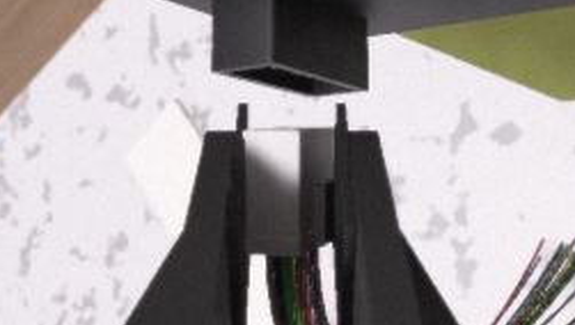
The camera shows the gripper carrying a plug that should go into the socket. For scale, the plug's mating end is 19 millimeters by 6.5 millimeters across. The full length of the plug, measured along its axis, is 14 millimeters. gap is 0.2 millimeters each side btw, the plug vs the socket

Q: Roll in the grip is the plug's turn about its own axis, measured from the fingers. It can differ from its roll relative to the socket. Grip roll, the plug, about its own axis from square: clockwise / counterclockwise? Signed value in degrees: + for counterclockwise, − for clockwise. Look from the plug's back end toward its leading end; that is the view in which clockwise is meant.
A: +15.3
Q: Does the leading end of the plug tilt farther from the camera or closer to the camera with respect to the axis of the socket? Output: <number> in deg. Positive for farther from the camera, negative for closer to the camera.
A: -9.0
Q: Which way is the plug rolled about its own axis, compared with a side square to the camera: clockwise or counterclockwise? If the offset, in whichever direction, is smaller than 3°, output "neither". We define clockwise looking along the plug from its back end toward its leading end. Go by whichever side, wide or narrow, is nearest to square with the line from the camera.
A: Counterclockwise
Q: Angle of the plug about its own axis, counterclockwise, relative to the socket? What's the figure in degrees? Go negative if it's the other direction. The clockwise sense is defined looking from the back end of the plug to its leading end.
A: -19.3
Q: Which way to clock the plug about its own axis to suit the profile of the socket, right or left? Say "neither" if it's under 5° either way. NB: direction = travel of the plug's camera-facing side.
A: Left
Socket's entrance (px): (293, 82)
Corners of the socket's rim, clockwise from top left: (224, 72), (271, 65), (356, 90), (313, 95)
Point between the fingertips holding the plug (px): (292, 169)
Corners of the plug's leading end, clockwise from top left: (243, 129), (288, 126), (336, 126), (299, 129)
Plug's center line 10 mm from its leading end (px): (293, 209)
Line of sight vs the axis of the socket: 79.3°
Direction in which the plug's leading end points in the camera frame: [0.00, -1.00, -0.09]
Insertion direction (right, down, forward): [0.00, -1.00, 0.07]
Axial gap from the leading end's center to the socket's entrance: 0.007 m
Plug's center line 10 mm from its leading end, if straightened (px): (293, 210)
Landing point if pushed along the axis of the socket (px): (293, 74)
